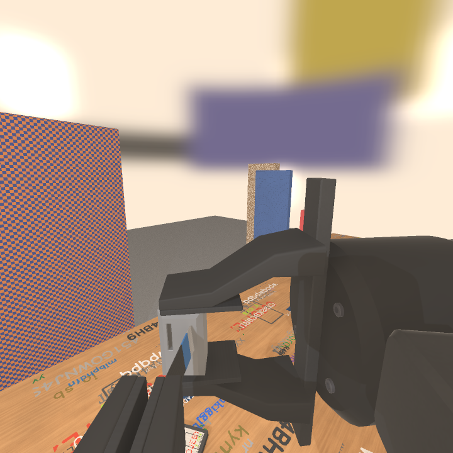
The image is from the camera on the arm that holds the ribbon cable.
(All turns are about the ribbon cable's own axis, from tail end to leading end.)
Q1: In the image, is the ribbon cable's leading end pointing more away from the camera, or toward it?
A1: Away
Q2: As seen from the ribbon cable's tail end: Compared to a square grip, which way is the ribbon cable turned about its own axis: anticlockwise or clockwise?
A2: Anticlockwise
